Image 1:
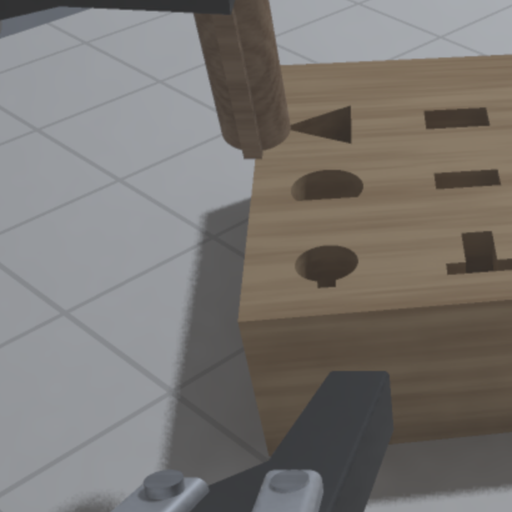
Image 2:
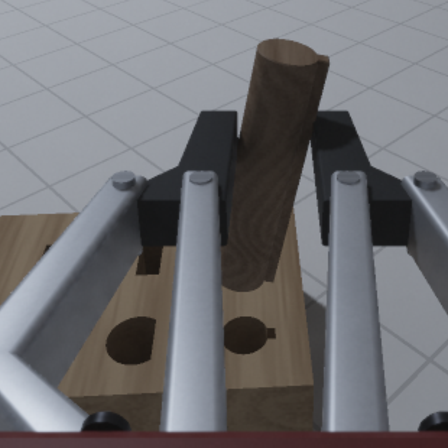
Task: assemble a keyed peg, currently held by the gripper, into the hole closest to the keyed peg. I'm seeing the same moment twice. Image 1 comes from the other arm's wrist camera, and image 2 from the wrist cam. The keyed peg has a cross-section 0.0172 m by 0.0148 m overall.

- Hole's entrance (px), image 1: (326, 263)
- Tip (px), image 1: (256, 129)
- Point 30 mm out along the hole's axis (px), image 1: (309, 155)
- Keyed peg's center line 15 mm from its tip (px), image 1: (245, 74)
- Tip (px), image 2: (238, 273)
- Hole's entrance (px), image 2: (244, 334)
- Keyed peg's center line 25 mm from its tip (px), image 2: (254, 202)
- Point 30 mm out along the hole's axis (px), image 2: (240, 265)
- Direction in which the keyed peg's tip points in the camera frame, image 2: [-0.19, 0.87, 0.46]
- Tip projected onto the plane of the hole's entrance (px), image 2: (243, 362)
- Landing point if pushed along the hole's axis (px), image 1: (282, 265)
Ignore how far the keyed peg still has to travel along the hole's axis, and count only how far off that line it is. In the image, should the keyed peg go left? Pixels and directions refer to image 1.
No
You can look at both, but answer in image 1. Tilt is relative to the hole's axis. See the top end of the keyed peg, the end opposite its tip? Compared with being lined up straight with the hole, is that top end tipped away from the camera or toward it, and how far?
Toward the camera, 12 degrees.
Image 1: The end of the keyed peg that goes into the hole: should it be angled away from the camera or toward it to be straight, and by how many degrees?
Toward the camera, 12°
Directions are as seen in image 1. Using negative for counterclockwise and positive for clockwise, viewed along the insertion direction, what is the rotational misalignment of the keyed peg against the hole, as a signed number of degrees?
+3°
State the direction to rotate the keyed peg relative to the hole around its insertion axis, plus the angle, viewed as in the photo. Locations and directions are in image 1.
counterclockwise, 3°
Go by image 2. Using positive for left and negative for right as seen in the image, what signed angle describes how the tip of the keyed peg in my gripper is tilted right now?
12°
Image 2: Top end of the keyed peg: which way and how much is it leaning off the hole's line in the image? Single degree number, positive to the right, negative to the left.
12°
